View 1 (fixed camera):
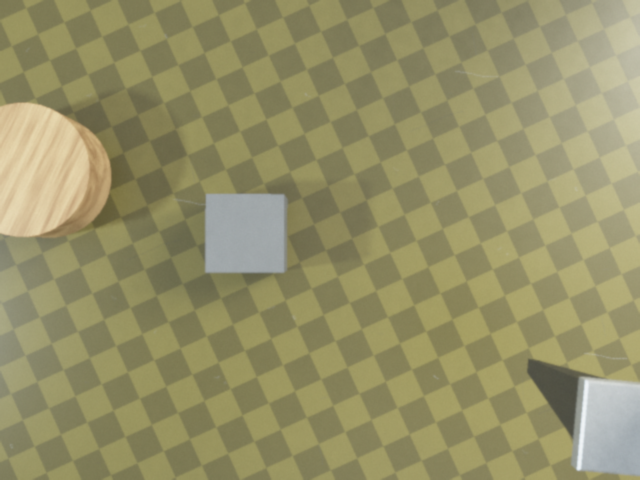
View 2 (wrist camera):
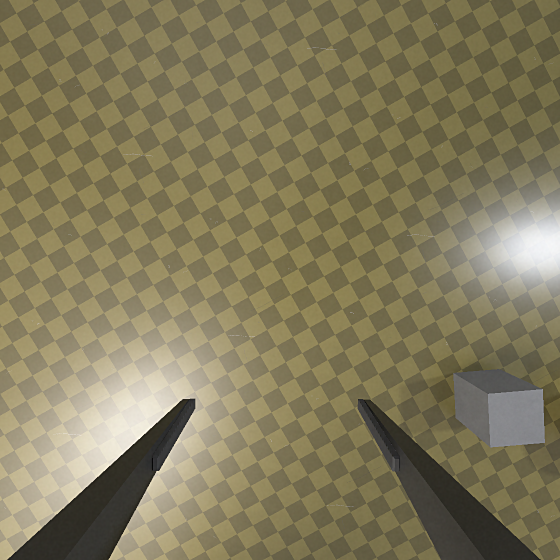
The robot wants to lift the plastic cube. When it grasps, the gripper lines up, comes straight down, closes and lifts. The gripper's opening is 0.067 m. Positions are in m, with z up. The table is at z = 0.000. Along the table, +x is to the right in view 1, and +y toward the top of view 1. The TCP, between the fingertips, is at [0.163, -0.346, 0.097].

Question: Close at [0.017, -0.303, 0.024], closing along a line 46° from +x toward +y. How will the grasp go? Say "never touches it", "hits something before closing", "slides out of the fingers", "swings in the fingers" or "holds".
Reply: slides out of the fingers
